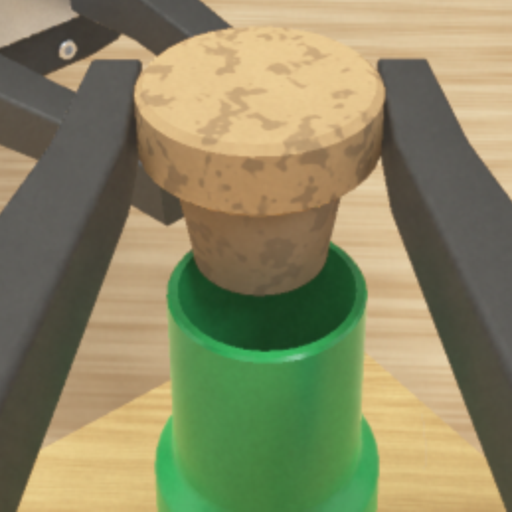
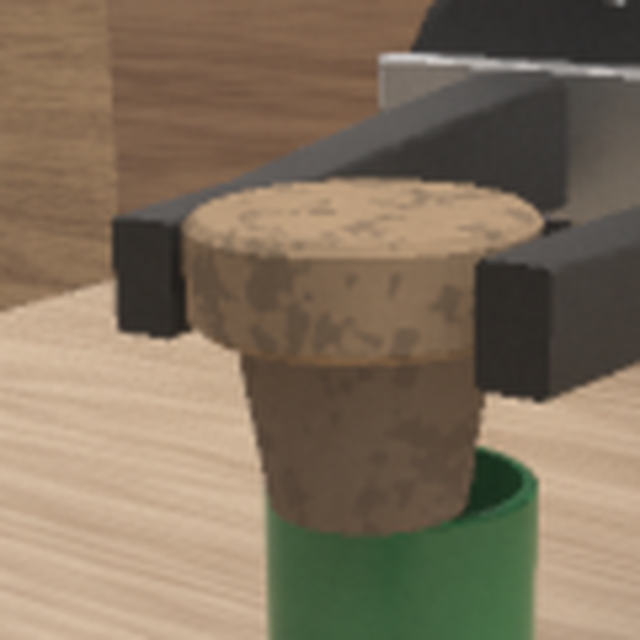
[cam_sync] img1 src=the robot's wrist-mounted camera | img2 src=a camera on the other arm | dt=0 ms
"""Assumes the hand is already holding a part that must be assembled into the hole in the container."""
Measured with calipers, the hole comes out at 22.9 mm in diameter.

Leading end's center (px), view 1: (260, 249)
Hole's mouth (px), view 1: (267, 285)
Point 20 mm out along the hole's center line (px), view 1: (266, 154)
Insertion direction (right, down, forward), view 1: [0.00, 0.91, 0.41]
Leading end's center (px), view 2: (367, 499)
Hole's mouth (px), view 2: (401, 478)
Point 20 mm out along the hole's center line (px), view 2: (399, 265)
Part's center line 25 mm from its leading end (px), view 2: (363, 222)
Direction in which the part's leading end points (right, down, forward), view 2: [0.06, 0.92, 0.38]
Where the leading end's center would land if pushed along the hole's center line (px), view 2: (367, 501)
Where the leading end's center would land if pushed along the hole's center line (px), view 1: (260, 250)

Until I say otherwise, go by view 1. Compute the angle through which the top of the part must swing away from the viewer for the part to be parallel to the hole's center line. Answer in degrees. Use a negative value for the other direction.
-0.1

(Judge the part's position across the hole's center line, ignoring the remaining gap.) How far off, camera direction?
7 mm too far from the camera.

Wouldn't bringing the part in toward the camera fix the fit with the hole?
Yes

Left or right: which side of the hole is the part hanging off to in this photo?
left

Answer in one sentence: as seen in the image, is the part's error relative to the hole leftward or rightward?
Its error is leftward.
